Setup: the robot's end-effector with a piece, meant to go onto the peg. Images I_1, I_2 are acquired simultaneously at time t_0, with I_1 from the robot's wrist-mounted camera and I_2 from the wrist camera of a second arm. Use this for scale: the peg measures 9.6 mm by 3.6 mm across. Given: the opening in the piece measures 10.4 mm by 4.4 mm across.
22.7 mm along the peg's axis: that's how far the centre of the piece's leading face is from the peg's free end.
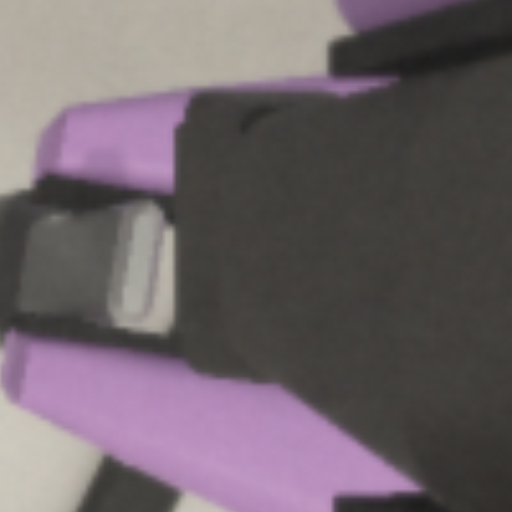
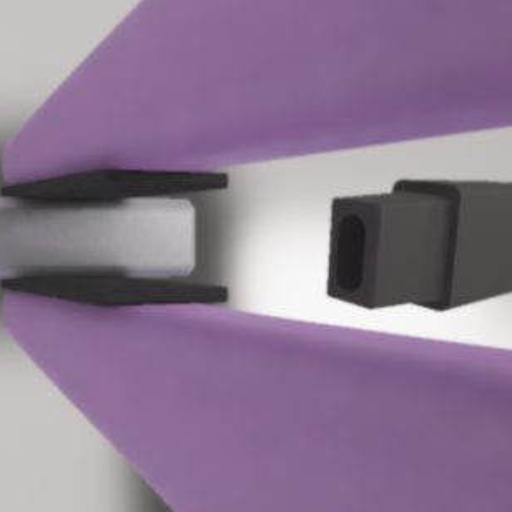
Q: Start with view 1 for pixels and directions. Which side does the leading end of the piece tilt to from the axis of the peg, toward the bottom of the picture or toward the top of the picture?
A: Up
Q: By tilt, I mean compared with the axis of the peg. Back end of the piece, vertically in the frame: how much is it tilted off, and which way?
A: 4°, down
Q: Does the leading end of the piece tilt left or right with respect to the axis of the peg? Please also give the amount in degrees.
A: Right, 8 deg
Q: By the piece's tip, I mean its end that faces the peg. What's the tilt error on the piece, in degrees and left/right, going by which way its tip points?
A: 8° right
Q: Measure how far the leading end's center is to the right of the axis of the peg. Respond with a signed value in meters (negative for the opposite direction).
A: 0.0005
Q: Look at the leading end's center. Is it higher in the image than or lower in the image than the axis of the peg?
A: Higher
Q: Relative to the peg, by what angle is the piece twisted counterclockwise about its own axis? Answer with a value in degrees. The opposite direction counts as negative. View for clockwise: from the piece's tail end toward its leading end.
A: 10
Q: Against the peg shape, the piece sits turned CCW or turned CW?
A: CCW
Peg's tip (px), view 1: [139, 263]
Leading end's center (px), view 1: [233, 227]
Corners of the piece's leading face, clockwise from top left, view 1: [174, 121], [293, 121], [292, 331], [174, 332]
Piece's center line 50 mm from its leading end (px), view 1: [414, 263]
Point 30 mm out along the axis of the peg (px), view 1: [260, 255]
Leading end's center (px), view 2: [350, 253]
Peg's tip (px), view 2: [190, 237]
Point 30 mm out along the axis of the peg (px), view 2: [396, 237]
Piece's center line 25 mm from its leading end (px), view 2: [485, 236]
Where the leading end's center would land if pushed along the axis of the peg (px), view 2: [191, 254]
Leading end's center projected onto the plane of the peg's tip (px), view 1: [145, 237]
